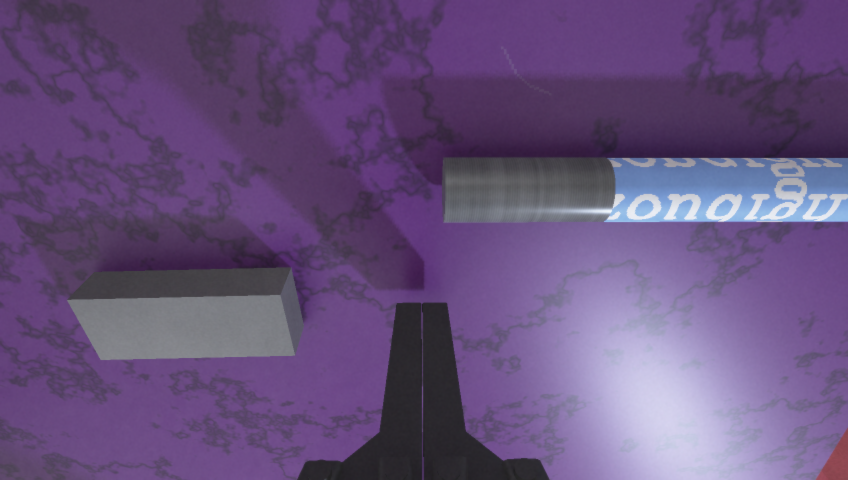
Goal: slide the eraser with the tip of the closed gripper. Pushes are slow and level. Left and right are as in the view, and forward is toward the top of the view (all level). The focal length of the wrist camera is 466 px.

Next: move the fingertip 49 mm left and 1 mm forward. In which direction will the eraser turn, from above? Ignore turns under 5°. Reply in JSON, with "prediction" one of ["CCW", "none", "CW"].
{"prediction": "none"}

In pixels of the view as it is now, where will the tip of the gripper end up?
(258, 316)

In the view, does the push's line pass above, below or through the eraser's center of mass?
Through it

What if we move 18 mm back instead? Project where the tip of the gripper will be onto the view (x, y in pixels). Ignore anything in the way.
(422, 359)

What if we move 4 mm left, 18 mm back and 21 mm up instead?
(408, 412)
